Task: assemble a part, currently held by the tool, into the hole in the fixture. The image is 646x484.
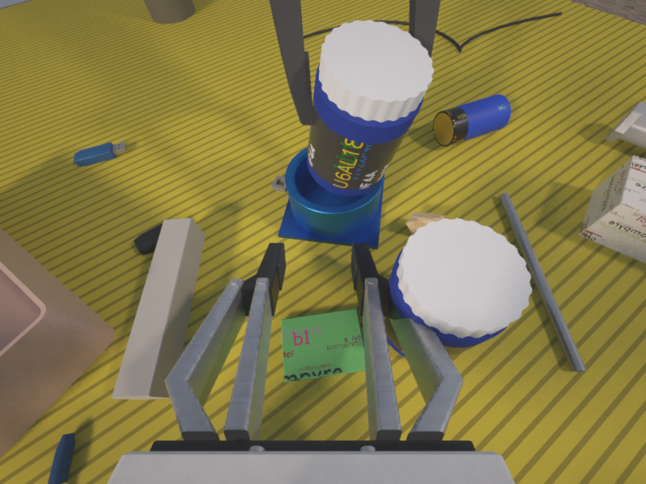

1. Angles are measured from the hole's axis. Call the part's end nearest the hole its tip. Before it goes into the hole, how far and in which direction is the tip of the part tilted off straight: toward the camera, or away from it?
9° away from the camera

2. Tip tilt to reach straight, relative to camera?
9° toward the camera.

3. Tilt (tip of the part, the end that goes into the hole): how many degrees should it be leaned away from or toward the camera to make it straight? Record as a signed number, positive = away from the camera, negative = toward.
-9°

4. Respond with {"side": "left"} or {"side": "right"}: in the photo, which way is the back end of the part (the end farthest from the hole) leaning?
{"side": "right"}

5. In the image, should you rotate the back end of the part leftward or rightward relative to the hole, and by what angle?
Leftward, 10°

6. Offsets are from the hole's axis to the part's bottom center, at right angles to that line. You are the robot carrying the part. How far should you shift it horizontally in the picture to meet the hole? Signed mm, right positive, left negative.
-9.0 mm
